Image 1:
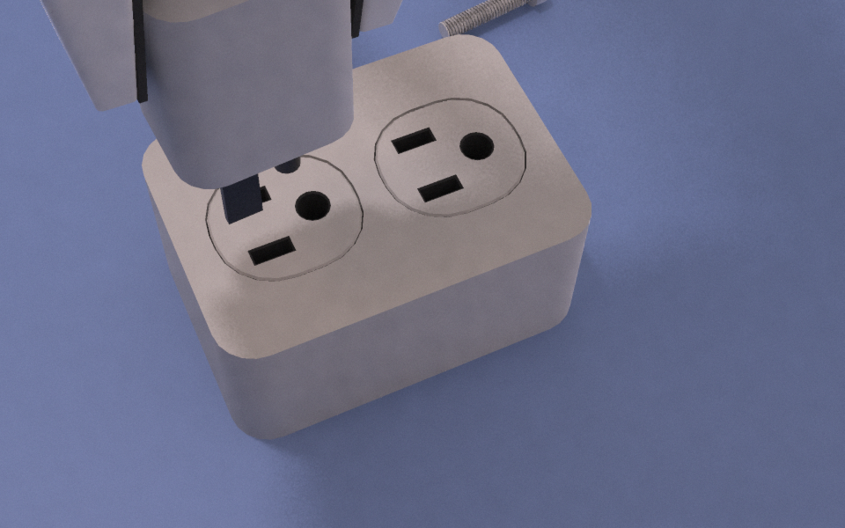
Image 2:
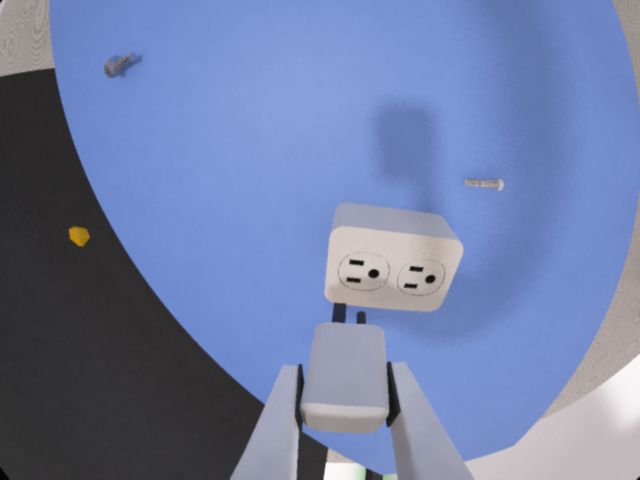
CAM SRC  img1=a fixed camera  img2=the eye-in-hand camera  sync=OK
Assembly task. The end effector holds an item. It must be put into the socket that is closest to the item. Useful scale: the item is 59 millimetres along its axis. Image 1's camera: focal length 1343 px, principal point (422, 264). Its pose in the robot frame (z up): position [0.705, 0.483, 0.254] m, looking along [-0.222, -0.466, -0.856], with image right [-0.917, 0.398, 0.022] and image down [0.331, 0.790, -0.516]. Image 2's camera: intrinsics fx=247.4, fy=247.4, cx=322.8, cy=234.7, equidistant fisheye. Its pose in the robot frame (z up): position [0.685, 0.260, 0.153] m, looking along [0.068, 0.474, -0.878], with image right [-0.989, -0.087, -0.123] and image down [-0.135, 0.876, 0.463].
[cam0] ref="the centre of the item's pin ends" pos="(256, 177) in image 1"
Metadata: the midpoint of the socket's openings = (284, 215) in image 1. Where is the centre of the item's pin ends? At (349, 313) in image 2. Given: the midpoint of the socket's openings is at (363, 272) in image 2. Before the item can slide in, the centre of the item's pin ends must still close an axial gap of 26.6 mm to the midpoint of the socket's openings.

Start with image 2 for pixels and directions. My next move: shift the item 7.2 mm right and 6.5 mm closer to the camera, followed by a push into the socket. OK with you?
No. Twist the item 4 degrees clockwise, as seen from its tail end. Then make that move, and push it straight in.

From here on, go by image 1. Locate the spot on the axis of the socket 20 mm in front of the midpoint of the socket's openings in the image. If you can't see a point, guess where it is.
(277, 155)

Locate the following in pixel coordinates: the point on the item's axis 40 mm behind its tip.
(234, 18)

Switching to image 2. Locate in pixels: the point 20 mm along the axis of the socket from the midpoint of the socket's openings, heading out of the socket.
(364, 295)

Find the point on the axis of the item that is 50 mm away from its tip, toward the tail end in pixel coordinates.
(344, 402)

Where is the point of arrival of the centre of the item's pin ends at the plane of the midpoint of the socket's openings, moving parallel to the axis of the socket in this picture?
(351, 281)

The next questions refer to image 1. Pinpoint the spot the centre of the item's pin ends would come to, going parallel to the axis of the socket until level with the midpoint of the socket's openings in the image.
(268, 257)

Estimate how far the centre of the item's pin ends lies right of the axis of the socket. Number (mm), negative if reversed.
-4.2
